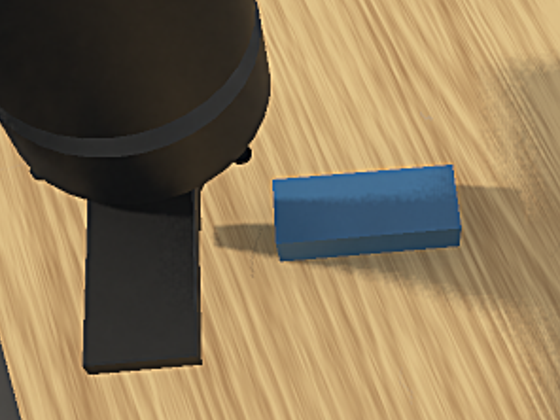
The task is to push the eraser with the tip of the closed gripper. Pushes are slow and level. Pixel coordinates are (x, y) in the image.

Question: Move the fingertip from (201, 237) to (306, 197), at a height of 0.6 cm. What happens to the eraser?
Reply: It slides, and turns clockwise by about 10° (seen from above).

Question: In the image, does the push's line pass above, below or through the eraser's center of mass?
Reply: Above it

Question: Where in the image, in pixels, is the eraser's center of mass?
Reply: (366, 213)
